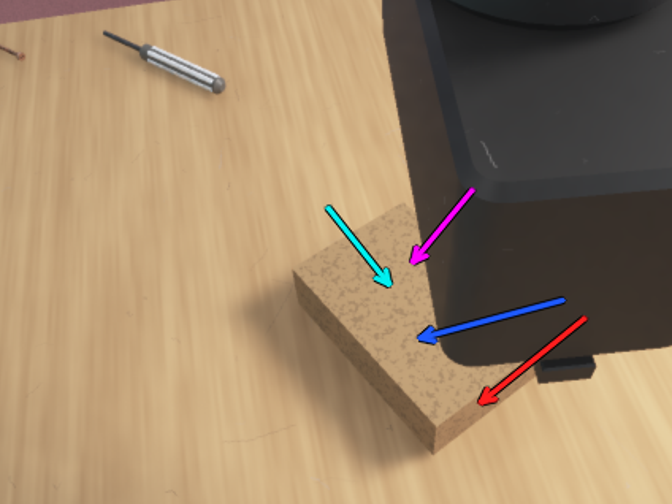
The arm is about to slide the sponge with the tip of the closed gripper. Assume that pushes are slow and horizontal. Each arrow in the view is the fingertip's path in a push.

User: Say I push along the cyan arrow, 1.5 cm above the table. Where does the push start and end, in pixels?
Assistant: From [328, 208] to [388, 284]

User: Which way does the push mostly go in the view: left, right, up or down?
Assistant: down

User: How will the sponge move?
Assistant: It slides along with almost no turn.
